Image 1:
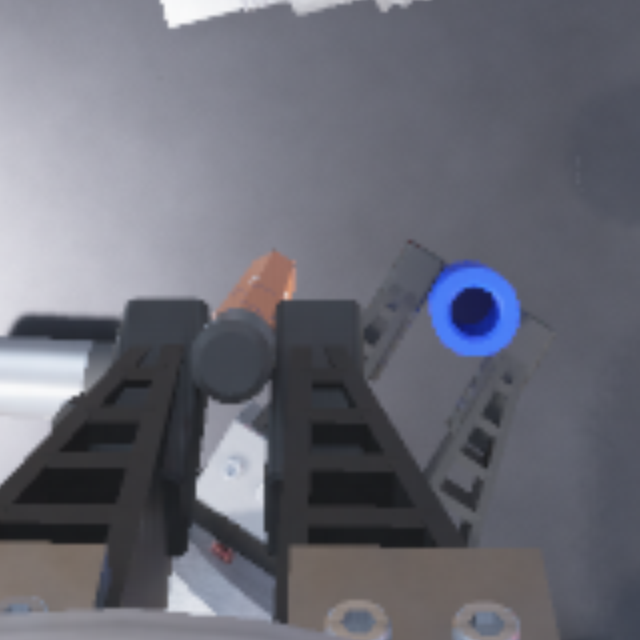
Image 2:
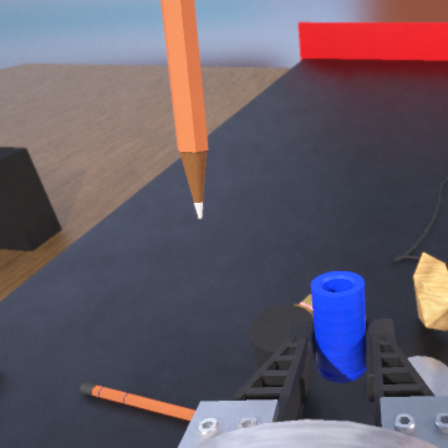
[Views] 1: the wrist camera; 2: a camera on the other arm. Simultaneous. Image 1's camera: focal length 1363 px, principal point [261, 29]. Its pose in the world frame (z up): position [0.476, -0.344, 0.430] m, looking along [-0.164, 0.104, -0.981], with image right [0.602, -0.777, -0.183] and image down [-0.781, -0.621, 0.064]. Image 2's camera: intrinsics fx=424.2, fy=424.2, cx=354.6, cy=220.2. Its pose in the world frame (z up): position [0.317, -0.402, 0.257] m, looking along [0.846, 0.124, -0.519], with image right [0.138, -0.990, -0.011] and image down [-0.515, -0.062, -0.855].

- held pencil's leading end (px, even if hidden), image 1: [278, 265]
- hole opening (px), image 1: [475, 312]
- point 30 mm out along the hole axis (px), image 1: [483, 326]
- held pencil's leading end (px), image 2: [200, 218]
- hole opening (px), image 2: [337, 283]
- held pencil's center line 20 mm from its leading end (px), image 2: [192, 143]
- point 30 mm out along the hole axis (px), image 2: [331, 189]
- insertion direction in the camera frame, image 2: [0.04, 0.94, 0.34]
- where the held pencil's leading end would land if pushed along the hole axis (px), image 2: [215, 303]
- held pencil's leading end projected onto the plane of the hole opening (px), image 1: [291, 258]

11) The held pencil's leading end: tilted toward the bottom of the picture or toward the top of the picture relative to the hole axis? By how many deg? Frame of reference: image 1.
2 deg up

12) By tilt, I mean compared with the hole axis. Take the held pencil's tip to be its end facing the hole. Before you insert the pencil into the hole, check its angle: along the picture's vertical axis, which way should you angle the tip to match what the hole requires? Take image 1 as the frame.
Down

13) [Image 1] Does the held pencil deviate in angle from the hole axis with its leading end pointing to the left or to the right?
left

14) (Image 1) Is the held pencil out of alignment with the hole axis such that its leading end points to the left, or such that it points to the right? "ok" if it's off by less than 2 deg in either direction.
left

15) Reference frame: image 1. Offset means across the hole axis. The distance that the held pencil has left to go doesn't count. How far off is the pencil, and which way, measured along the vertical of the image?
9.8 mm toward the top

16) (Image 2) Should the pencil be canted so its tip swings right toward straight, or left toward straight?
Right

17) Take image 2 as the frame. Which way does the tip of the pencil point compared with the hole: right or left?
Left
